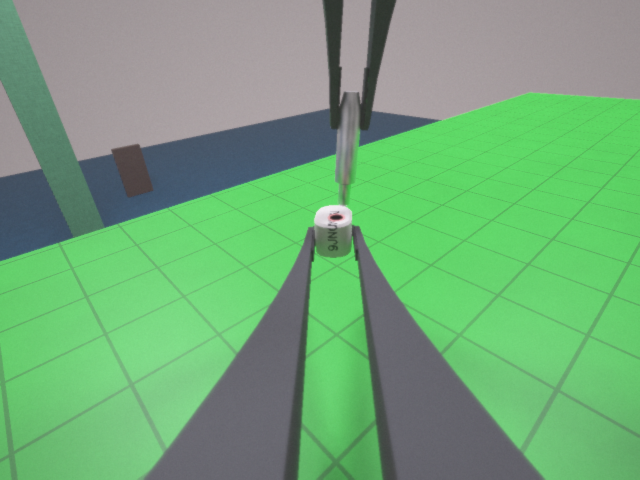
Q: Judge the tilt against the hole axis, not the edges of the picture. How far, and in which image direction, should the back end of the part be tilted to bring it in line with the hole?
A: 4.4° to the left
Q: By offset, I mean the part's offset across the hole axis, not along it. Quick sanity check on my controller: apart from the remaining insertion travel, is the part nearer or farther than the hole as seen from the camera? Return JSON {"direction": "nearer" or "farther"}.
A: {"direction": "farther"}
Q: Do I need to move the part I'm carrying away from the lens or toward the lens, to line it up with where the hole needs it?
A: I need to move it toward the lens.
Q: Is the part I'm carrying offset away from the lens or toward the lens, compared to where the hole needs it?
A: It's offset away from the lens.
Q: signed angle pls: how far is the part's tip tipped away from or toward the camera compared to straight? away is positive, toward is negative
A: -2.9°
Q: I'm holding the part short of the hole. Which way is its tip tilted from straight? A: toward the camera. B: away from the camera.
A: A
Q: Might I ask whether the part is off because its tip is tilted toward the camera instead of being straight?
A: Yes
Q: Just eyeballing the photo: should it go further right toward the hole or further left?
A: It should go further left.
